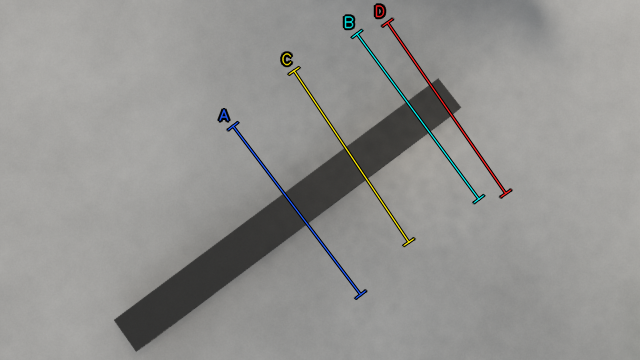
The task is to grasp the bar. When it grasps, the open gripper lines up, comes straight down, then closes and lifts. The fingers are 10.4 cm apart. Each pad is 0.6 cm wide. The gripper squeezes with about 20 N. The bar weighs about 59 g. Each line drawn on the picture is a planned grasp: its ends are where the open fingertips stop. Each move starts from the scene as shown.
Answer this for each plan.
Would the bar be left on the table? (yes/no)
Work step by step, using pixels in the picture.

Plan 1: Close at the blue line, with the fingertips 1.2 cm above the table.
Open fingertips: (233, 126) and (360, 294)
Way in: clear.
The fingers overlap it by 0.7 cm from their tips.
Width at the pads: 1.8 cm
Once gripped, the pads press on it head-on.
Weight: about 59 g
Center of mass: (291, 212), 0.2 cm horizontally from the middle of where it's gripped
The pads can hold that.
Answer: no

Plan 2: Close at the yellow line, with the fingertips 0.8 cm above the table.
Open fingertips: (294, 70) and (408, 242)
Way in: clear.
The fingers overlap it by 1.0 cm from their tips.
Width at the pads: 1.8 cm
Once gripped, the pads press on it about 5° from head-on.
Weight: about 59 g
Center of mass: (291, 212), 4.0 cm horizontally from the middle of where it's gripped
The pads can hold that.
Answer: no
